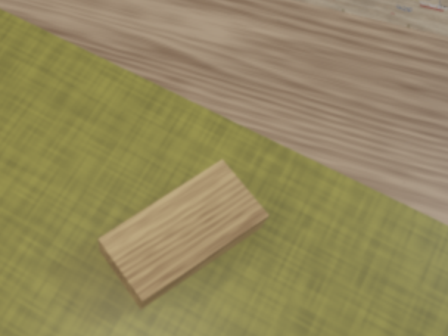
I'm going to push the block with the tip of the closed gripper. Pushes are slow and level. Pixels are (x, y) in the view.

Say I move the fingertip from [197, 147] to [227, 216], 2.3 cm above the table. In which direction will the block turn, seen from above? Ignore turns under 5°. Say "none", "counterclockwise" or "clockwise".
clockwise

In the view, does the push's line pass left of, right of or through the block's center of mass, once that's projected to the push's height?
Right of it

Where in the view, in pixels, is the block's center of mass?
[182, 233]

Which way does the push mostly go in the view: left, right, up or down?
down
